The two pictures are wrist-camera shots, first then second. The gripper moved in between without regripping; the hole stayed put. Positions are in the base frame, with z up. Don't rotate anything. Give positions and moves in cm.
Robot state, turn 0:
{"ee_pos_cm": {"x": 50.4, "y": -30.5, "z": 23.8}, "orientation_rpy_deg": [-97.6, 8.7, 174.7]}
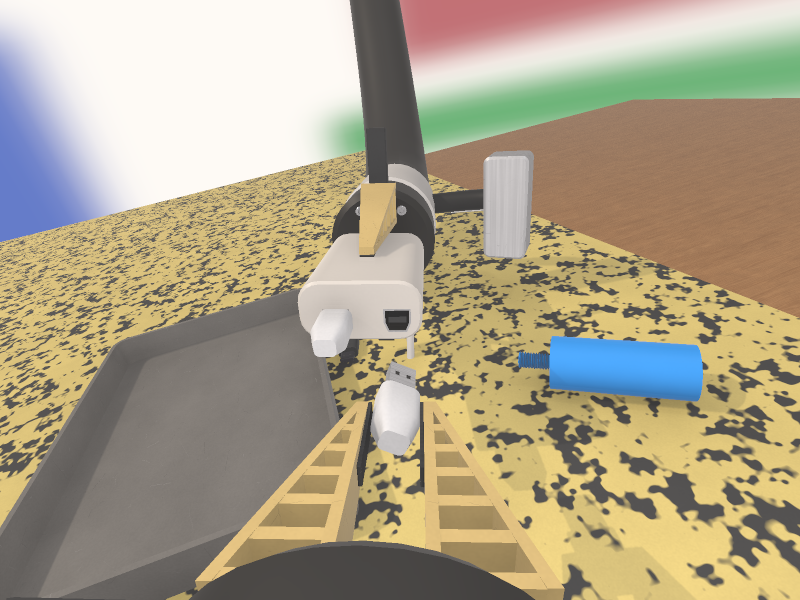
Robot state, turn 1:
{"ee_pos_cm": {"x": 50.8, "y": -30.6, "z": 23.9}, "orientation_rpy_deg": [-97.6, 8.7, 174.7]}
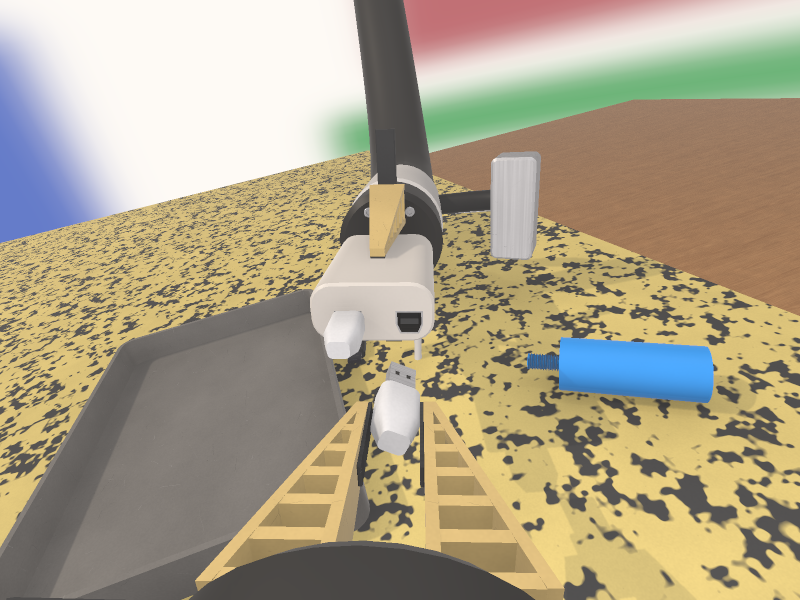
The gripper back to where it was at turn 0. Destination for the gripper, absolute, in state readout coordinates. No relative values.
{"x": 50.4, "y": -30.5, "z": 23.8}
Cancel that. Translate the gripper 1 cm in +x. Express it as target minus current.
{"x": 1.0, "y": 0.0, "z": 0.0}
